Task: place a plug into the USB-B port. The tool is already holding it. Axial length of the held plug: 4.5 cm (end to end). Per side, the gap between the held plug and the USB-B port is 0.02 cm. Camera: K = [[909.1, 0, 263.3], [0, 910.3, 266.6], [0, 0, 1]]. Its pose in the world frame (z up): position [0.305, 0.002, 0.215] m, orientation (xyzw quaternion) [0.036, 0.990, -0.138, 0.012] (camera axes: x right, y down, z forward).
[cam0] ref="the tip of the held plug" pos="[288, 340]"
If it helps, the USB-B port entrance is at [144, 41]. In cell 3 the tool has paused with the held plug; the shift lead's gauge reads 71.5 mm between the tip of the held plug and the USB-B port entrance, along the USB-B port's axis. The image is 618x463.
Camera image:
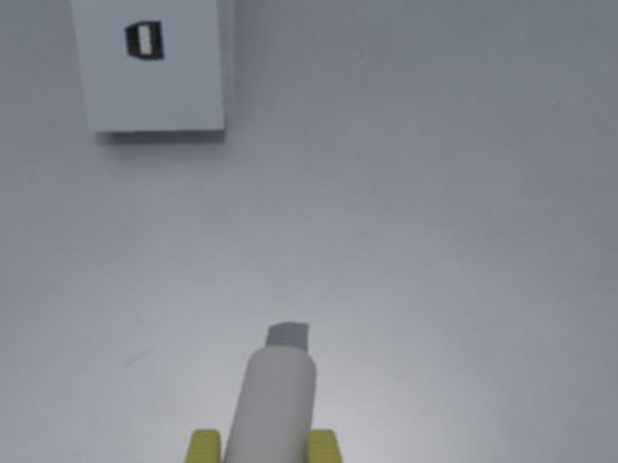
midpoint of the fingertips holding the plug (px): [263, 455]
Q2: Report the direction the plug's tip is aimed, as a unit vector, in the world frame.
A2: [-0.14, -0.64, -0.75]
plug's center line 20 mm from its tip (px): [277, 400]
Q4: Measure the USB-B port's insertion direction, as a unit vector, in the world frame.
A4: [-0.05, -0.74, -0.67]
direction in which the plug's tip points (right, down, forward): [0.12, -0.42, 0.90]
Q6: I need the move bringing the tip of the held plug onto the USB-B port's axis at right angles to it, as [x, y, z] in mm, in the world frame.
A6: [31.4, -24.2, 24.8]
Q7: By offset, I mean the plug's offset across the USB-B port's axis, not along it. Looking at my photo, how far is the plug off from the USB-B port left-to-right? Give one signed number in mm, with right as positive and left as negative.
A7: +38.8 mm
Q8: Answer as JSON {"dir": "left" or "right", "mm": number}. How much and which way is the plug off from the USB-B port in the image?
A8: {"dir": "right", "mm": 38.8}
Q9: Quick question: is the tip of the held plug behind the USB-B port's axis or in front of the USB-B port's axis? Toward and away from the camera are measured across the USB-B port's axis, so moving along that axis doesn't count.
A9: behind
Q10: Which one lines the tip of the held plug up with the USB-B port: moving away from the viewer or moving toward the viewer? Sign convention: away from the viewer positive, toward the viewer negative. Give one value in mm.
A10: -26.0
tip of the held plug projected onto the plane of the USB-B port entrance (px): [287, 167]
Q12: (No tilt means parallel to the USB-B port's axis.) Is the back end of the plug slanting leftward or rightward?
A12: It slants leftward.
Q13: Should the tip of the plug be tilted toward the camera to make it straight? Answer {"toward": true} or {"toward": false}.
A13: {"toward": true}
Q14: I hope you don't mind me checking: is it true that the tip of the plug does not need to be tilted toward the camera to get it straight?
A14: No
